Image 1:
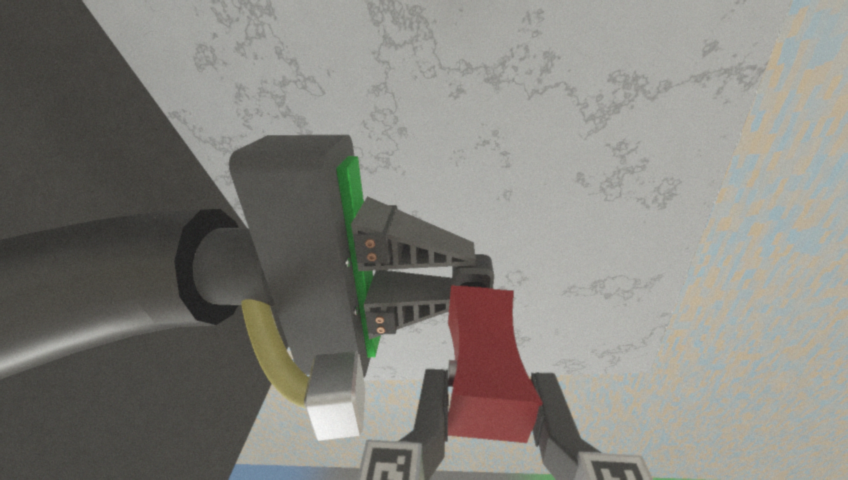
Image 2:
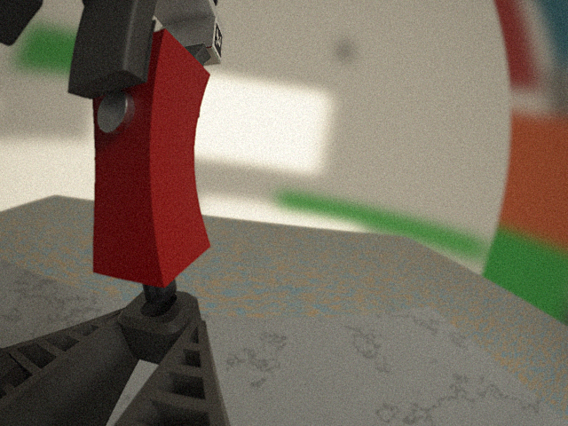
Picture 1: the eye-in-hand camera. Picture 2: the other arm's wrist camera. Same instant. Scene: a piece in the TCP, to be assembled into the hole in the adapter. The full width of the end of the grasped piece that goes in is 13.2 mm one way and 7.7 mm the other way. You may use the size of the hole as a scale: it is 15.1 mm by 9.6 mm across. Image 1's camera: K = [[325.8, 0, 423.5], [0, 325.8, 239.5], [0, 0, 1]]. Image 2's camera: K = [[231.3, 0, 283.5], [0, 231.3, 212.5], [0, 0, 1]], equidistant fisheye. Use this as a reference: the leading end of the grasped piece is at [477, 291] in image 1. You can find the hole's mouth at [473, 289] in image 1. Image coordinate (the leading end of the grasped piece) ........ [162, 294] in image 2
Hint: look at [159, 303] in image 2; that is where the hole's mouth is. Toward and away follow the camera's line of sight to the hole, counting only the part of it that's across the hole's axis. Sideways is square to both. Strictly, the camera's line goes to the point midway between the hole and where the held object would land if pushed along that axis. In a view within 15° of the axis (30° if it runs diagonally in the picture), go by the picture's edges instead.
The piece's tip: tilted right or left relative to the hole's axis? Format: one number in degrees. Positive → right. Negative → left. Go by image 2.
-1
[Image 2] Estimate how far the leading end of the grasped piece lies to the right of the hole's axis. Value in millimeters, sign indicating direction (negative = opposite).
1.6
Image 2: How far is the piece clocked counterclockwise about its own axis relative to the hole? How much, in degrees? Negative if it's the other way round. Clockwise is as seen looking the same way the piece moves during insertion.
-4
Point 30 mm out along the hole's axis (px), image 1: [475, 330]
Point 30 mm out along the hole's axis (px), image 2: [142, 206]
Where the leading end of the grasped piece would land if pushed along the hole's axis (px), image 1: [477, 289]
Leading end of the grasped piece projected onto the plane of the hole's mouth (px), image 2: [163, 299]
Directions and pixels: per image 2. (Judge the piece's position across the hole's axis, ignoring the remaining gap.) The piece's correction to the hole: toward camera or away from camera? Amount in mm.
Toward camera, 1.8 mm.
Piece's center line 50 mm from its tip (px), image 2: [147, 127]
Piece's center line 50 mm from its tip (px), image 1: [486, 371]
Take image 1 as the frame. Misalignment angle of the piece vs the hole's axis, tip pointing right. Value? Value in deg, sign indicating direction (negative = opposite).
-1
